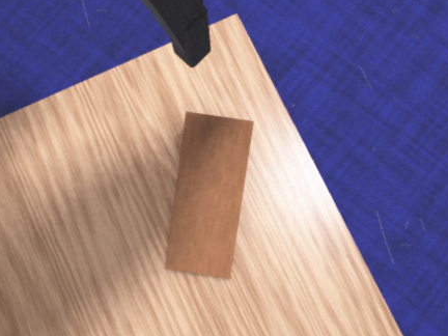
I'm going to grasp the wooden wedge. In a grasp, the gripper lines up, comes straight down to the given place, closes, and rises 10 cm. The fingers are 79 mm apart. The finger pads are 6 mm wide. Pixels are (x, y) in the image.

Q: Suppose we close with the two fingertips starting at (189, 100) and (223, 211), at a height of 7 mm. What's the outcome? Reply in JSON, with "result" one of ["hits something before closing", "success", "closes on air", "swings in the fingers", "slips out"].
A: {"result": "hits something before closing"}
